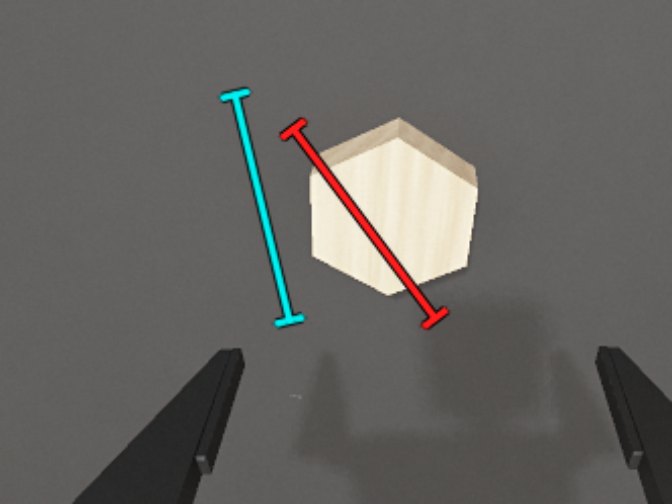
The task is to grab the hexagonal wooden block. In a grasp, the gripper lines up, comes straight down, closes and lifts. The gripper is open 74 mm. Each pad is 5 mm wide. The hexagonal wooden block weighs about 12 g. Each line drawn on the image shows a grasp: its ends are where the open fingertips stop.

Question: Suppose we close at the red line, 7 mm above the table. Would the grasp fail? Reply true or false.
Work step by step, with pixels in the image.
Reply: Open fingertips: (293, 129) and (435, 318)
Way in: clear.
The fingers overlap it by 5 mm from their tips.
Width at the pads: 43 mm
Once gripped, the pads press on it head-on.
Weight: about 12 g
Center of mass: (393, 211), 9 mm horizontally from the middle of where it's gripped
The pads can hold that.
Answer: false
